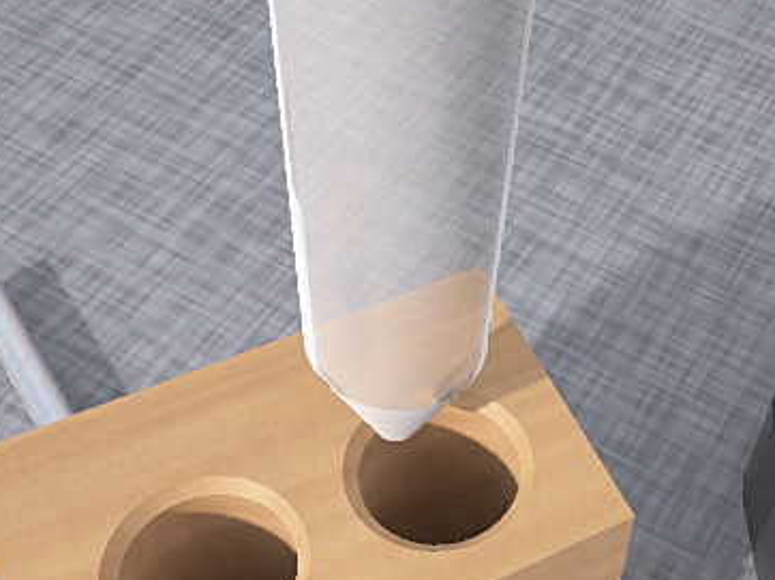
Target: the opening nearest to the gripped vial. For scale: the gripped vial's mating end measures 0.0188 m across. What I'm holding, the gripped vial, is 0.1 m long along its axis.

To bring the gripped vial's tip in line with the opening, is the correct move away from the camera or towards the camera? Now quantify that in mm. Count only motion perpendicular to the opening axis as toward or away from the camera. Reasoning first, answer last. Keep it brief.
Tip at (395, 424), opening at (439, 466)
Gap along the axis ≈ 2.7 mm
Pushed straight in, it lands at (398, 436)
Its miss has a component of 35.3 px away from the camera
Scale that way ≈ 7.22 px/mm
Offset = 35.3 / 7.22 = 4.9 mm
Final answer: towards, 4.9 mm
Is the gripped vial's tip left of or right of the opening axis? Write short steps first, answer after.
Tip at (395, 424), opening at (439, 466)
Gap along the axis ≈ 2.7 mm
Pushed straight in, it lands at (398, 436)
Its miss has a component of 36.0 px left
Scale that way ≈ 8.53 px/mm
Offset = 36.0 / 8.53 = 4.2 mm
Final answer: left
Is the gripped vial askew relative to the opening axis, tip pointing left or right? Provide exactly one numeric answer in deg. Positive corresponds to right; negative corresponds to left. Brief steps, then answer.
Tip at (395, 424)
50 mm back along its center line: (401, 72)
If it were straight, that would be at (332, 79)
The difference has a component of 70.1 px right
At about 13.22 px/mm, that's 70.1 / 13.22 = 5.3 mm
Its upper end leans asin(5.3 / 50) = 6° that way, so its tip points left
Final answer: -6
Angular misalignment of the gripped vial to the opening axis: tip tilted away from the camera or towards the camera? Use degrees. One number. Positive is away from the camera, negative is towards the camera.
-1
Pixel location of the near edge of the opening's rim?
(451, 538)
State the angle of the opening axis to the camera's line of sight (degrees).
30°
